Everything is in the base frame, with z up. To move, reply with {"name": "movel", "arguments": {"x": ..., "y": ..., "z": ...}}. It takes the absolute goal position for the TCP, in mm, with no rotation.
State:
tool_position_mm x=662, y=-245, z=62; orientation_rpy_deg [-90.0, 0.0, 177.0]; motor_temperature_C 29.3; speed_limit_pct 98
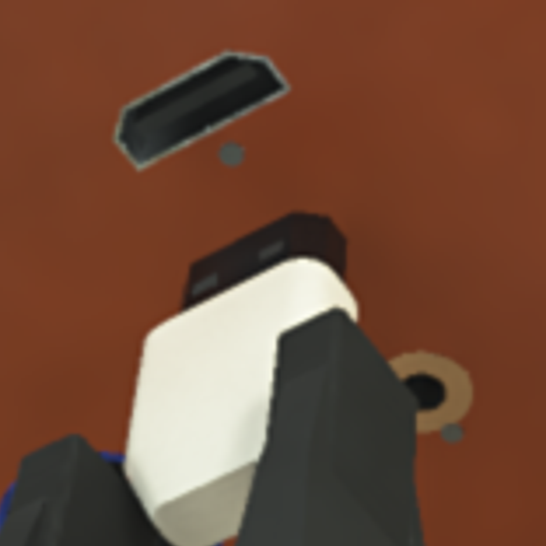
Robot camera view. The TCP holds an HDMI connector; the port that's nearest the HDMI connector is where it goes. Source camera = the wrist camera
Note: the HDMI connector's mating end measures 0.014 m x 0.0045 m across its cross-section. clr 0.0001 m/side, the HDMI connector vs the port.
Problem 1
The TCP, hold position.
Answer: {"name": "movel", "arguments": {"x": 662, "y": -245, "z": 62}}
